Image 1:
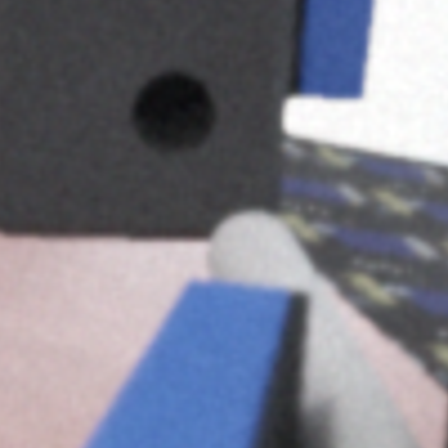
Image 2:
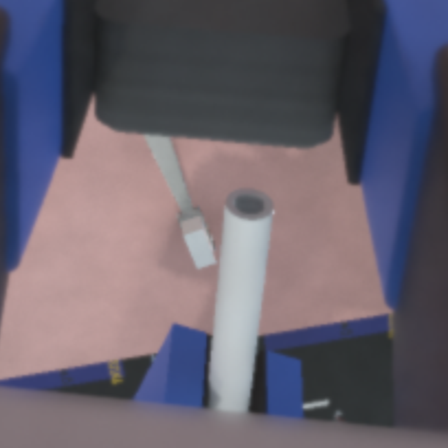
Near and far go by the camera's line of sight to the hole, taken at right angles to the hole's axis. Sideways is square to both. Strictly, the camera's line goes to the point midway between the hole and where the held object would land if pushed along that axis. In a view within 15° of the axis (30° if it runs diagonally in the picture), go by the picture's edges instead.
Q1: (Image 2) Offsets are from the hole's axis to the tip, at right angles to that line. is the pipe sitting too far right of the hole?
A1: yes
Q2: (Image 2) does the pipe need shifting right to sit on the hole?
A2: no
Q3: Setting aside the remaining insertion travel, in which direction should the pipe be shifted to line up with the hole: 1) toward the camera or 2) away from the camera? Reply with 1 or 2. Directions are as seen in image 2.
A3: 1
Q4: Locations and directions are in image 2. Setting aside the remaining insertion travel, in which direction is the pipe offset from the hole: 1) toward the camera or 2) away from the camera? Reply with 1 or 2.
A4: 2
